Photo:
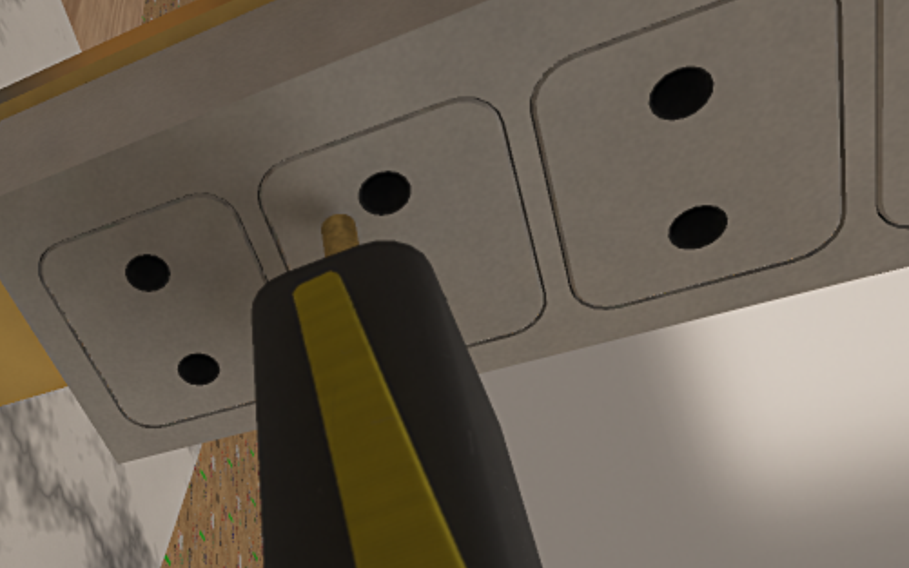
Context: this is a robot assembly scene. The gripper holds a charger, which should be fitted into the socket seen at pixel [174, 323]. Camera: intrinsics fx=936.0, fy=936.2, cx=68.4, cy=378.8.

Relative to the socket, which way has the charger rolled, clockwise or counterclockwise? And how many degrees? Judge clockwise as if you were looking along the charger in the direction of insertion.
Counterclockwise, 4 deg

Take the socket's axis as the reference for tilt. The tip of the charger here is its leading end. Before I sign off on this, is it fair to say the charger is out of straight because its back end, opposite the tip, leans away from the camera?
Yes

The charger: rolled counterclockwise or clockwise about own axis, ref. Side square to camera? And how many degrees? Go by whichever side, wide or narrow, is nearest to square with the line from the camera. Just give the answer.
Counterclockwise, 12 deg

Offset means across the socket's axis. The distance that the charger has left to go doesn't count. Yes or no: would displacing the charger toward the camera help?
No

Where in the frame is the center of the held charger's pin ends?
(363, 276)

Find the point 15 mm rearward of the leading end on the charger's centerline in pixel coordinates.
(377, 352)

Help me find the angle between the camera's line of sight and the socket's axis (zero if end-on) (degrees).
37 deg

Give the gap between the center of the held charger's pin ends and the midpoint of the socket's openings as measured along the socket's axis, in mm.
1 mm

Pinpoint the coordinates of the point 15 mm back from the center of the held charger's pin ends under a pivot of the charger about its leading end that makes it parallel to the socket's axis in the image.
(373, 345)

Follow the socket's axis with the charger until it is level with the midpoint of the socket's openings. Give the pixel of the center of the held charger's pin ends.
(362, 272)
